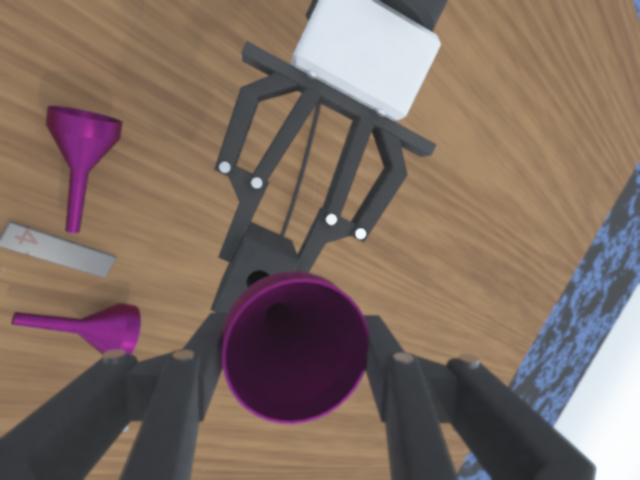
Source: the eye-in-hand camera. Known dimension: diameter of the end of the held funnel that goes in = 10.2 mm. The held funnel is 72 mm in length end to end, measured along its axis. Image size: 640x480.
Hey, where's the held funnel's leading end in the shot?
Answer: (262, 288)
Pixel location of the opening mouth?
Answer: (259, 282)
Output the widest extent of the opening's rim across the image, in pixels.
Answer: 26 px
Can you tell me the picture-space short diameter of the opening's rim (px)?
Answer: 25 px
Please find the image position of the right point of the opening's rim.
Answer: (272, 282)
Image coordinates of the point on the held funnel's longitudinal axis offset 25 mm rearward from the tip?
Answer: (272, 304)
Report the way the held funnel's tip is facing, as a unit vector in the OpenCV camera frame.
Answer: [-0.25, -0.13, 0.96]
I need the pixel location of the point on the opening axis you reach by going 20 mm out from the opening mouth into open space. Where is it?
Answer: (258, 295)
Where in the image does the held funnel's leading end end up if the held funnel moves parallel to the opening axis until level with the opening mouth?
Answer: (262, 281)
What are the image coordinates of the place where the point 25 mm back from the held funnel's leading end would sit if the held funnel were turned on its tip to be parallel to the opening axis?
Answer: (262, 307)
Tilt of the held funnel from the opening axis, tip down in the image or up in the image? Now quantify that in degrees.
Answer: Down, 2°
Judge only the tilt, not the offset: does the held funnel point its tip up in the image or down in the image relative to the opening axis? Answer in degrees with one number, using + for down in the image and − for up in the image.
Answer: 2
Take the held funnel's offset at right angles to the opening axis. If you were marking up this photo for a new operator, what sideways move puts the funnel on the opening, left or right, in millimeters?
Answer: Left, 1.5 mm
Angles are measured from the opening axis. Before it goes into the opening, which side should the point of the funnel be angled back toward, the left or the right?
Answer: It should be angled back toward the right.
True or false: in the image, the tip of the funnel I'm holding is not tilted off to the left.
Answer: False
